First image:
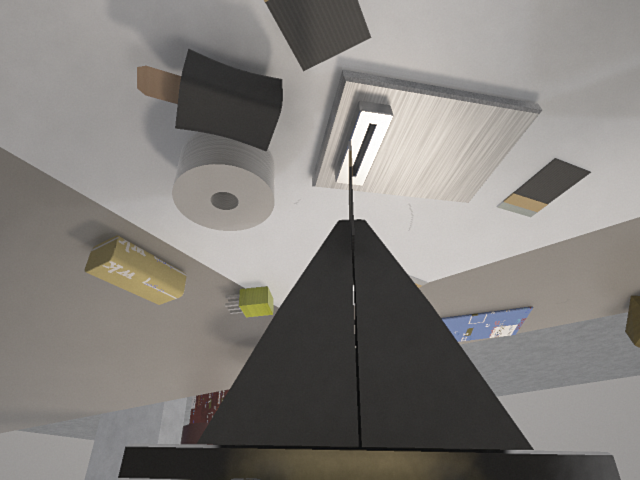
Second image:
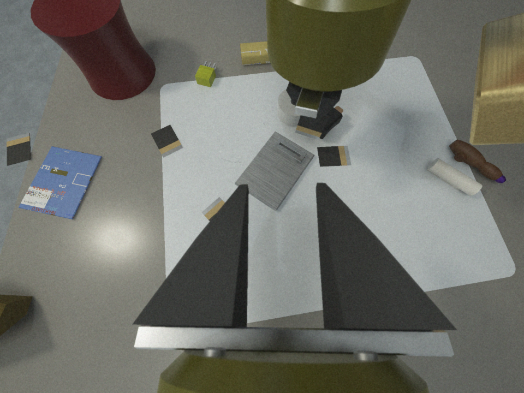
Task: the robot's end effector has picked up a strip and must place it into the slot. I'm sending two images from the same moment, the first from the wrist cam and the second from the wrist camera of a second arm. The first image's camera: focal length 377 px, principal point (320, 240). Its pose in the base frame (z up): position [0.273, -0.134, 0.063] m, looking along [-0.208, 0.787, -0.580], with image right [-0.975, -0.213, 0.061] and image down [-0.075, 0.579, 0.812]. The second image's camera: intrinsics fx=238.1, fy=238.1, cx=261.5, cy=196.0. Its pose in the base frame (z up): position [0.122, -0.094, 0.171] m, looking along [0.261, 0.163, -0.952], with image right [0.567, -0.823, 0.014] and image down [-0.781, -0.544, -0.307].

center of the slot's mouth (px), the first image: (362, 152)
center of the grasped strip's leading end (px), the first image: (349, 171)
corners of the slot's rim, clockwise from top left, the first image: (369, 123), (376, 124), (355, 176), (349, 176)
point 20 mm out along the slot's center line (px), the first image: (370, 195)
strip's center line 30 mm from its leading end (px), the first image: (352, 257)
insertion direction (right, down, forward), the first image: [-0.06, -0.81, 0.58]
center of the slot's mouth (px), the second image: (289, 149)
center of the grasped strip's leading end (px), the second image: (306, 135)
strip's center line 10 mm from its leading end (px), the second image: (309, 128)
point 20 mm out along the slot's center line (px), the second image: (292, 138)
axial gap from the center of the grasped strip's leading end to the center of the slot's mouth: 2.0 cm
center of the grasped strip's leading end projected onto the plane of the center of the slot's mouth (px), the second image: (302, 147)
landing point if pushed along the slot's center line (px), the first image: (343, 127)
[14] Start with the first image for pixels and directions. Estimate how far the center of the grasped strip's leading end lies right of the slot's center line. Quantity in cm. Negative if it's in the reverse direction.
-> -0.5
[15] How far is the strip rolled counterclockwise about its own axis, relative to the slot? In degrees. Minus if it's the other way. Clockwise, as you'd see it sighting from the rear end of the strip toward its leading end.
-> 16
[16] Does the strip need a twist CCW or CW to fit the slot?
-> It needs a 16° twist CW.
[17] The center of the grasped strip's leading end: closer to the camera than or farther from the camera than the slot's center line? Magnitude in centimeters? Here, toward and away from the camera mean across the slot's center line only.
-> closer, 1.2 cm
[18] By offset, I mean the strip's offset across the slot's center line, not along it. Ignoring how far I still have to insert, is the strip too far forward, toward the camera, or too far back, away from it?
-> It's too far forward.
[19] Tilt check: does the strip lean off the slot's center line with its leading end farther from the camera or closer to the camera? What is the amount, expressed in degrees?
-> farther, 3 degrees
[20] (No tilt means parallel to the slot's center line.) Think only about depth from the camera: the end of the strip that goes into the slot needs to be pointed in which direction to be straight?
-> Toward the camera
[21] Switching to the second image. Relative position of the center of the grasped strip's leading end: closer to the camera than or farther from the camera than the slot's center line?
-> farther
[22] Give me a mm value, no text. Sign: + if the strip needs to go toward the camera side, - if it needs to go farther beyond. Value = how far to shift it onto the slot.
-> 6
